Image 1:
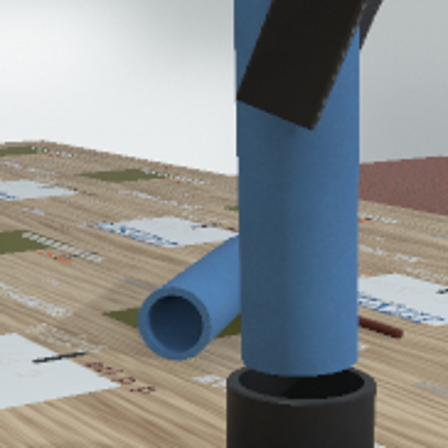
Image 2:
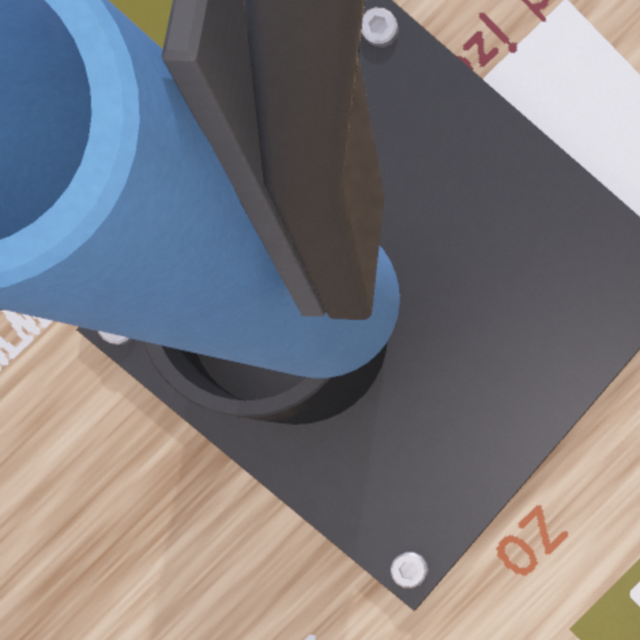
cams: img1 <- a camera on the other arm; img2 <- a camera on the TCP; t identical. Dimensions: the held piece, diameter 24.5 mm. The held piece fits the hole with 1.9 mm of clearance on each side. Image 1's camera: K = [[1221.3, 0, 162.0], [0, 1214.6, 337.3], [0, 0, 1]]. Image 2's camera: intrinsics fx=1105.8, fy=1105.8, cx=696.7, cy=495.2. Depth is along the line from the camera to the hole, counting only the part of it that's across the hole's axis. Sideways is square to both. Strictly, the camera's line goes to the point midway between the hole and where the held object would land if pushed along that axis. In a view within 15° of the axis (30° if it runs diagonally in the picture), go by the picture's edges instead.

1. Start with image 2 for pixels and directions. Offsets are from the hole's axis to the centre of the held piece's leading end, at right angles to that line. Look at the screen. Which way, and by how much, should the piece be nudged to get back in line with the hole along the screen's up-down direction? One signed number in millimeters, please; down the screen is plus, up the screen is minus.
+7 mm
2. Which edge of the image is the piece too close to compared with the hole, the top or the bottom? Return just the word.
top
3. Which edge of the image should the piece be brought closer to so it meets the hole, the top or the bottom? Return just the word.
bottom
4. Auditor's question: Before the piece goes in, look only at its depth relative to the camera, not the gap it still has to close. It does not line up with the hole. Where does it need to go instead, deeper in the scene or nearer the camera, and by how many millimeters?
Deeper in the scene, 12 mm
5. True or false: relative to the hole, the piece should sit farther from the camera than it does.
True
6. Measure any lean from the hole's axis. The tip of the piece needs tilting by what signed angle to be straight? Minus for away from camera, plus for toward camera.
+2°
